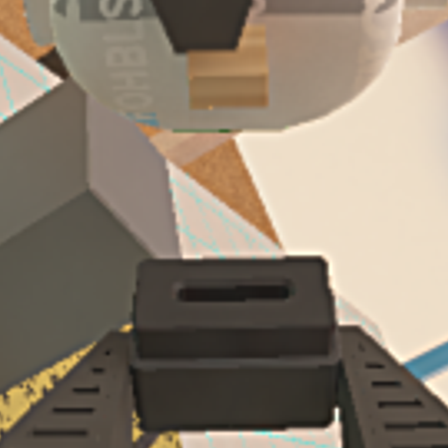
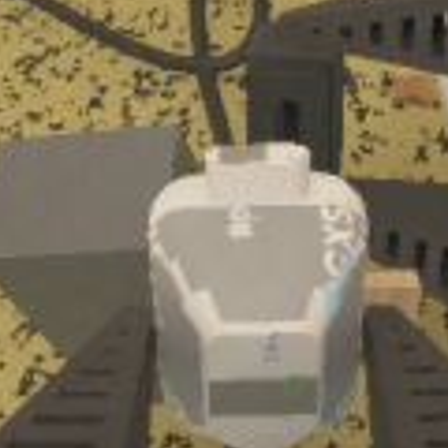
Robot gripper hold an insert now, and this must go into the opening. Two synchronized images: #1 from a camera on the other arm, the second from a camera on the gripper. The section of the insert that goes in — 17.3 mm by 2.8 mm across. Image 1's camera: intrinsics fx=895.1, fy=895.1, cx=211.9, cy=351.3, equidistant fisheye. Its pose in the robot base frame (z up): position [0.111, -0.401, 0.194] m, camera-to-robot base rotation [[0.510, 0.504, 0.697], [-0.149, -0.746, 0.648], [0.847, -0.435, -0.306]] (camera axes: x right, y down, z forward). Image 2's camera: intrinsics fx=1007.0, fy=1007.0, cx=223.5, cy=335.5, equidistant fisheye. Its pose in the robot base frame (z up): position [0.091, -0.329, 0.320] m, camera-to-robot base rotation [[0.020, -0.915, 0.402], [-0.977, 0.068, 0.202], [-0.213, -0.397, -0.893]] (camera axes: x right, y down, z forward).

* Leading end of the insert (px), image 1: [229, 125]
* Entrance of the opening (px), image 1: [233, 289]
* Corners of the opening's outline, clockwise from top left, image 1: [177, 283], [289, 281], [290, 296], [176, 298]
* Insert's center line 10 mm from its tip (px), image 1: [227, 68]
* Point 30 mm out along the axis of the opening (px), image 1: [229, 126]
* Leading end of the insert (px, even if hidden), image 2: [254, 215]
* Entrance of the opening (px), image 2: [289, 144]
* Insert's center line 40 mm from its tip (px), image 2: [261, 361]
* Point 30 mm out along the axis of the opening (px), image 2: [270, 222]
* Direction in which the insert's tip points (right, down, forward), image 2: [0.00, -0.61, 0.79]
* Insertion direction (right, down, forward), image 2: [0.16, -0.60, 0.78]
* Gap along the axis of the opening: 28.2 mm
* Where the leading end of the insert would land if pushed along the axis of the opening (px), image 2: [273, 143]
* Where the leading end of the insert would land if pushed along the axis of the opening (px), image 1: [232, 276]

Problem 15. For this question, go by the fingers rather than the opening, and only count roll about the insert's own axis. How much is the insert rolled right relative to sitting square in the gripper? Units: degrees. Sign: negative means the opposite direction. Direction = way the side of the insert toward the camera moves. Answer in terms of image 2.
0.0

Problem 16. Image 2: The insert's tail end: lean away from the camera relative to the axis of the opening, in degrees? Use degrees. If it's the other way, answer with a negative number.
-2.0

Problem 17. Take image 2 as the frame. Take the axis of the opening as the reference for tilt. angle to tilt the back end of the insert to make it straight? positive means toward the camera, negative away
-2.0°

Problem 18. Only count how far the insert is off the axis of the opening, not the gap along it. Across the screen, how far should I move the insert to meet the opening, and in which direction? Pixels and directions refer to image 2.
3.0 mm to the right

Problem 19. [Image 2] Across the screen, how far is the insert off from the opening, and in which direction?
3.0 mm to the left

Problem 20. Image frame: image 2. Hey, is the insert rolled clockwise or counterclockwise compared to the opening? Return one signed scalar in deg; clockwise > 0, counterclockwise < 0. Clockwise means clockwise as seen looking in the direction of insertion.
0.0
